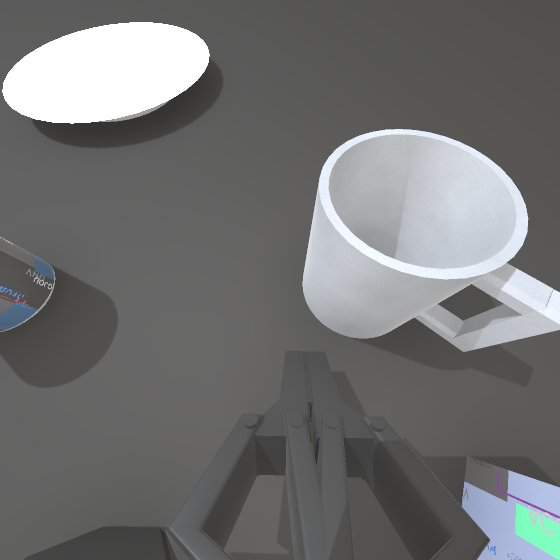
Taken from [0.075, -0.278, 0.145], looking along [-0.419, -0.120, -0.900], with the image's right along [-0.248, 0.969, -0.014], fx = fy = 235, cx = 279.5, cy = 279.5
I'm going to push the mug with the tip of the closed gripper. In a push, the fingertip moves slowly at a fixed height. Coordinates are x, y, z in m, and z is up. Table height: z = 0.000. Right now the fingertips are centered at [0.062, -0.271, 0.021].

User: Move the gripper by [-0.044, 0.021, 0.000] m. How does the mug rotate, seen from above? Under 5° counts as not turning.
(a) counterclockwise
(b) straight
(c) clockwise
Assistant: b

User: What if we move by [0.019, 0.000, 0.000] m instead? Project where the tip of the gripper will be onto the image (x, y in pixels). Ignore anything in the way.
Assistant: [295, 410]

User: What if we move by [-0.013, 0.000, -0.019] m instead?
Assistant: [305, 349]

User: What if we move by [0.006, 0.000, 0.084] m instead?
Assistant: [337, 356]
